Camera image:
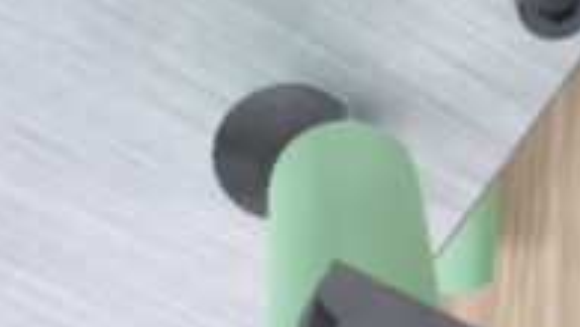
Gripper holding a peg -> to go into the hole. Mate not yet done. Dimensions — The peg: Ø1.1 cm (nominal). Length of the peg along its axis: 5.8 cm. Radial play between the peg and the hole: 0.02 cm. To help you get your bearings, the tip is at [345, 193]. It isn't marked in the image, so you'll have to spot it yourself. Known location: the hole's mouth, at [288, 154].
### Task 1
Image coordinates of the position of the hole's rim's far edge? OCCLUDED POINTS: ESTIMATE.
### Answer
[305, 218]
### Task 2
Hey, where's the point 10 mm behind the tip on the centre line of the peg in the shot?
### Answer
[349, 244]
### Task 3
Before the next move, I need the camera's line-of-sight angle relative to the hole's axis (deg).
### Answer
26°
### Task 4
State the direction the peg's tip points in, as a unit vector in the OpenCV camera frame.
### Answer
[-0.07, -0.45, 0.89]
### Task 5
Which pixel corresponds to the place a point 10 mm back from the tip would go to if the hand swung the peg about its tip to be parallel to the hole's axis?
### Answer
[364, 260]
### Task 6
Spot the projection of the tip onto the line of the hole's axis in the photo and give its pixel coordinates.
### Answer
[294, 181]
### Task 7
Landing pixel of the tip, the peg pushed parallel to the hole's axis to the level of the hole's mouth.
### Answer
[337, 165]
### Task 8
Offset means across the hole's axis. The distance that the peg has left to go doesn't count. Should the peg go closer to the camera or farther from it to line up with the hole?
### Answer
Closer
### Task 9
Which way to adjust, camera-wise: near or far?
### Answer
Near.
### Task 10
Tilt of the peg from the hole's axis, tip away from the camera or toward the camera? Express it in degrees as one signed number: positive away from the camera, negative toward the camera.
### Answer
8
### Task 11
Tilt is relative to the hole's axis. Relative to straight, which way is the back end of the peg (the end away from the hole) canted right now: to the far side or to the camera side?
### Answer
Camera side
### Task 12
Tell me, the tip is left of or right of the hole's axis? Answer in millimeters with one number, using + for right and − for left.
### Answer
3
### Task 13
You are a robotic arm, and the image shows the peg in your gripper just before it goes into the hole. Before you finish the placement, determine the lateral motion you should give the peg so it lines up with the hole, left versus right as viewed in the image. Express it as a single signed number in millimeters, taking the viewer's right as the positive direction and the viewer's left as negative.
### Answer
-3 mm
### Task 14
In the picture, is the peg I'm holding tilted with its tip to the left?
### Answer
No
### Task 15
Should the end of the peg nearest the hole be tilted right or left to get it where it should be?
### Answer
left
